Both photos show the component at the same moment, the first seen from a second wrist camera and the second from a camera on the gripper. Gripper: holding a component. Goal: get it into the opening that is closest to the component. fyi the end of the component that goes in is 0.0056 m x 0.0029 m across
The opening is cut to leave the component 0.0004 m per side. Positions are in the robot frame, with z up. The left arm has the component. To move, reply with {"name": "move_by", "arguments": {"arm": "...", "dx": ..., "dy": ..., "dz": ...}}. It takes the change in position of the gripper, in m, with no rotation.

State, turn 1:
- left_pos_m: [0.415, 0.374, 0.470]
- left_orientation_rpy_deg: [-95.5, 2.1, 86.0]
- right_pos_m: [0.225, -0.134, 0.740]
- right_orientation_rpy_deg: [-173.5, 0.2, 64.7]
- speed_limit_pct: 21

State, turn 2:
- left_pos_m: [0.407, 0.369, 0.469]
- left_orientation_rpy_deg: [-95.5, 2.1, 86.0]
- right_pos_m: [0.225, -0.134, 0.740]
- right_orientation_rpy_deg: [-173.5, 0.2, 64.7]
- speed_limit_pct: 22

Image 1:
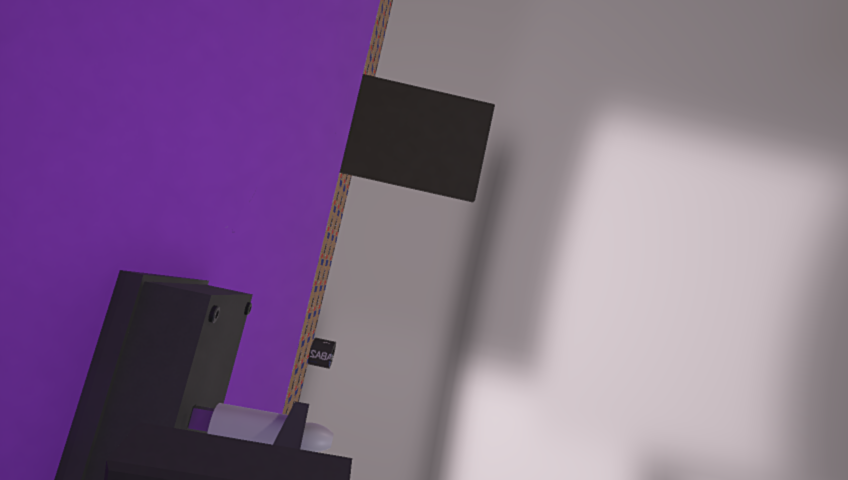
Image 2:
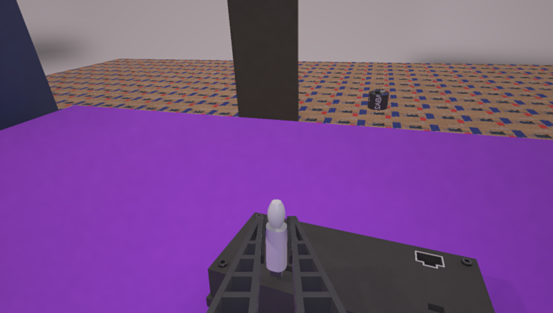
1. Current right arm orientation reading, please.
[-173.5, 0.2, 64.7]

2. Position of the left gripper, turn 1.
[0.415, 0.374, 0.470]

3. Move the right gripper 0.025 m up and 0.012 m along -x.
{"name": "move_by", "arguments": {"arm": "right", "dx": -0.012, "dy": 0.000, "dz": 0.025}}
